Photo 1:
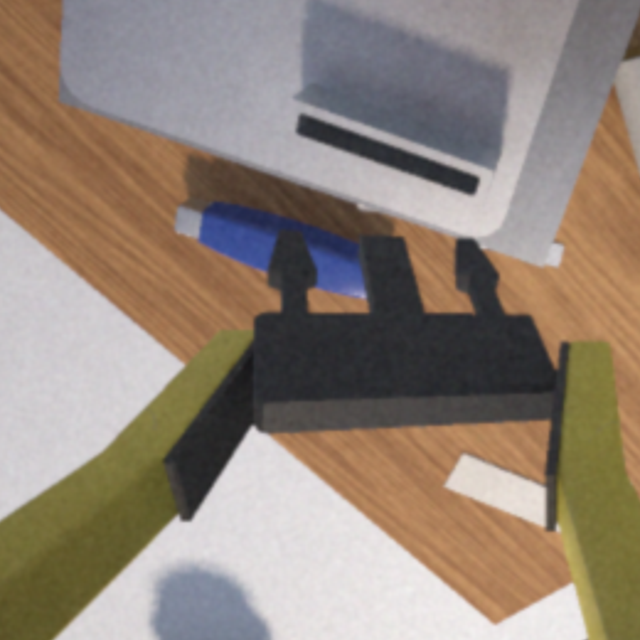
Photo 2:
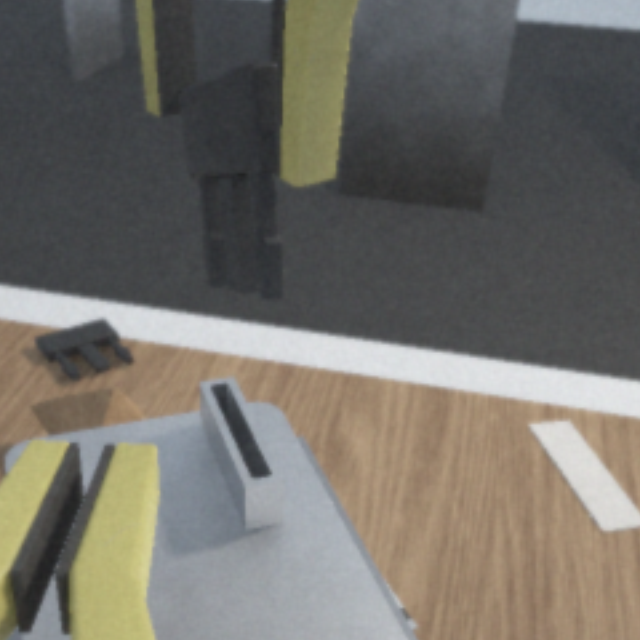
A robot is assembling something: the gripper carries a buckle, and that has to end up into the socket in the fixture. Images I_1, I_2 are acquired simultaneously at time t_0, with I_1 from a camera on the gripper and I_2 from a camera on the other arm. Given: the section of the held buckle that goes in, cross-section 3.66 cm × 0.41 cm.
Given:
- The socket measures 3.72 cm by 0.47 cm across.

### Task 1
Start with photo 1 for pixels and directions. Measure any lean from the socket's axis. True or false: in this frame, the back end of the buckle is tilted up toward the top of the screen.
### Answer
False
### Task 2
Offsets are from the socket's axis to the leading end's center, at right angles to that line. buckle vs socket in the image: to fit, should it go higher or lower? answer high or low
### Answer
high
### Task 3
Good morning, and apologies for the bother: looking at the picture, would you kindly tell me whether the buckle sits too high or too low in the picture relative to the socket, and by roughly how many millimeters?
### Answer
Too low, by 6 mm
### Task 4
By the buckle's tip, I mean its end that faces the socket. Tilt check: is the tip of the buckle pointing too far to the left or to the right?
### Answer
left
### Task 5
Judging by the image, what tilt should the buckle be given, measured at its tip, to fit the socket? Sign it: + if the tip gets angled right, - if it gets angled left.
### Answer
19°
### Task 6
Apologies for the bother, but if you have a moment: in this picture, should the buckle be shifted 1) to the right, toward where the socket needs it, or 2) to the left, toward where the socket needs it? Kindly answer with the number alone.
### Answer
2
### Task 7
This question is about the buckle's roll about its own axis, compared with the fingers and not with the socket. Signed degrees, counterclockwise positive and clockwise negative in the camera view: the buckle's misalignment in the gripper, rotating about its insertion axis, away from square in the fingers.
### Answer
-13°
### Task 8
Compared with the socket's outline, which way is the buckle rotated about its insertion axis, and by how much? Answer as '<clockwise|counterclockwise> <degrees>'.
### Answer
counterclockwise 8
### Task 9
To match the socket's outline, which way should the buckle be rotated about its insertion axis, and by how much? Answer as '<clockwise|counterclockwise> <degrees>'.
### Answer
clockwise 8
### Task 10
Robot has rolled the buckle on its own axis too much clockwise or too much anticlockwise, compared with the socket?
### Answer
anticlockwise
